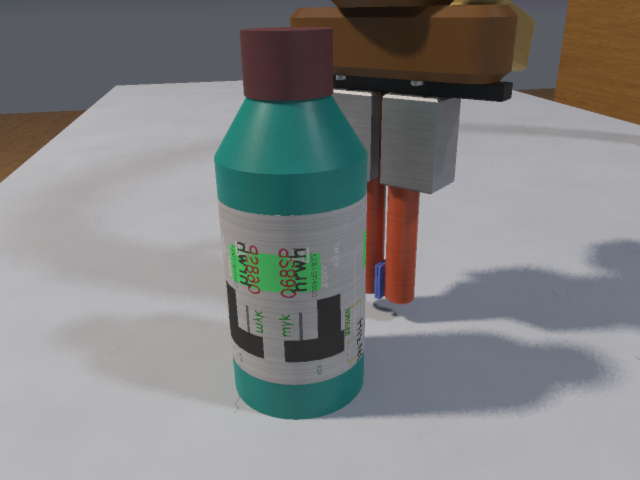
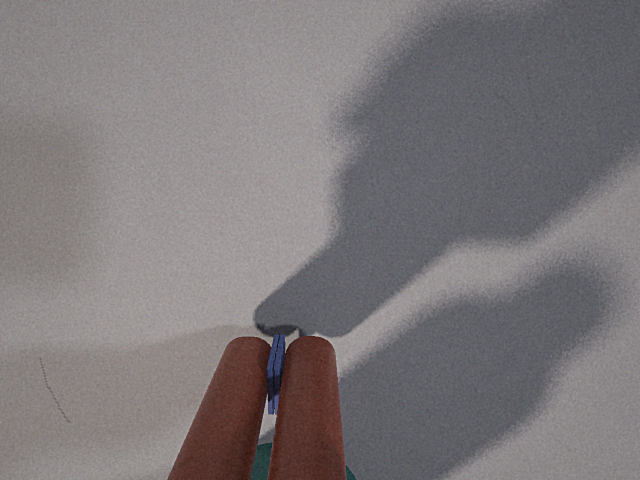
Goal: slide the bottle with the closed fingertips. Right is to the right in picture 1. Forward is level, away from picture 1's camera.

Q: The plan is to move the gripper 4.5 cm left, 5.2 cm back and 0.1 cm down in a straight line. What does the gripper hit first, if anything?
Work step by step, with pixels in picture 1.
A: Path of the gripper's tip: (383, 293) to (277, 364)
Height above the table: 0.9 cm to 0.8 cm
After 2.7 cm, a finger hits the bottle at (339, 139).
Answer: The bottle
